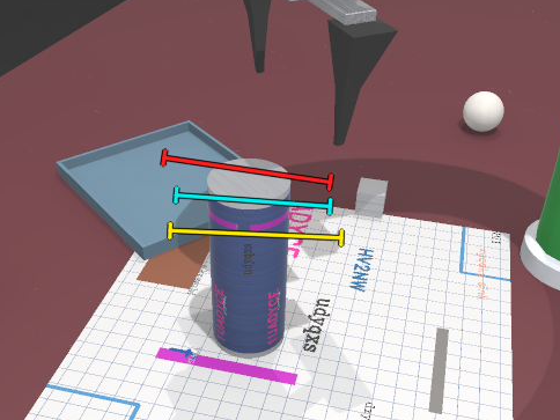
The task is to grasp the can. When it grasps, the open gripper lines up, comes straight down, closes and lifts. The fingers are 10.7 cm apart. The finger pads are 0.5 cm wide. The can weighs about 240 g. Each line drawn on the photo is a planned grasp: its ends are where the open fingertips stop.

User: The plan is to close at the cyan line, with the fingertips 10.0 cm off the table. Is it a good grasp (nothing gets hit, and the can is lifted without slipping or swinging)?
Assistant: No.
